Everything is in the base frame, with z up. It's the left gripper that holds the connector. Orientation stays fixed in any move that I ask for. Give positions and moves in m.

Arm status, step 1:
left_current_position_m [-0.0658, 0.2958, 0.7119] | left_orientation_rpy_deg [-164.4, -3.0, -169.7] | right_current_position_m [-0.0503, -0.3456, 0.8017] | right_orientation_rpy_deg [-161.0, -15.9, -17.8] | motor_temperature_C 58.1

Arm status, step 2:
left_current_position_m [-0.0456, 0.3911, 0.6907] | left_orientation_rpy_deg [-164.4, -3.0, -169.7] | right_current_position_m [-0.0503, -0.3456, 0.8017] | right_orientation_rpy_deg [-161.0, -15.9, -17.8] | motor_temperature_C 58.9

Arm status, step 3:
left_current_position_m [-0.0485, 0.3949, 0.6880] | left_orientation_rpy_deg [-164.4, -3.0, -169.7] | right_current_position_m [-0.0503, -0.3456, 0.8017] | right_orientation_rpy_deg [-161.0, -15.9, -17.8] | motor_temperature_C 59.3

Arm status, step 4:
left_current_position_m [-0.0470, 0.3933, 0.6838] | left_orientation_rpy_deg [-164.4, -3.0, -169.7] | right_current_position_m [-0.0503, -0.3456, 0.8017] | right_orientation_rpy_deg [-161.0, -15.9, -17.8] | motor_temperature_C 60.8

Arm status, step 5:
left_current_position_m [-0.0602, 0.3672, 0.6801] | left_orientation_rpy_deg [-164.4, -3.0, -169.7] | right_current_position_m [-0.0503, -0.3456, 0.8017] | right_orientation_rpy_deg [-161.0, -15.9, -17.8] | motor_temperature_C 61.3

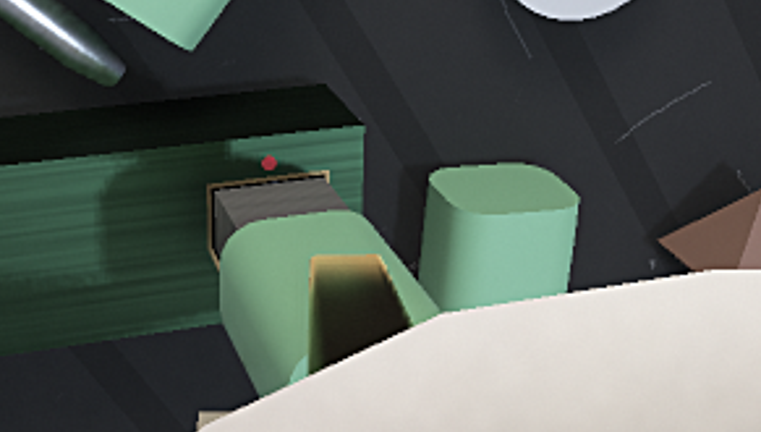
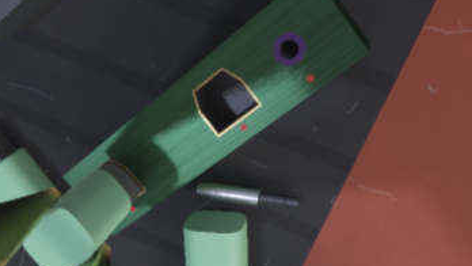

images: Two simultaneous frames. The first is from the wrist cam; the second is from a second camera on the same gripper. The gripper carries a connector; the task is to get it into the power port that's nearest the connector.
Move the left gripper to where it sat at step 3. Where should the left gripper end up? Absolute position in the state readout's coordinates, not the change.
[-0.0485, 0.3949, 0.6880]
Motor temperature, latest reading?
61.3 C
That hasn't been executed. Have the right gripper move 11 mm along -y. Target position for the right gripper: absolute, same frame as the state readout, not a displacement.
[-0.0503, -0.3566, 0.8017]
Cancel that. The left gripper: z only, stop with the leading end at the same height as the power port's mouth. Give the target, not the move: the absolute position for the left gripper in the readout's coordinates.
[-0.0602, 0.3672, 0.6799]
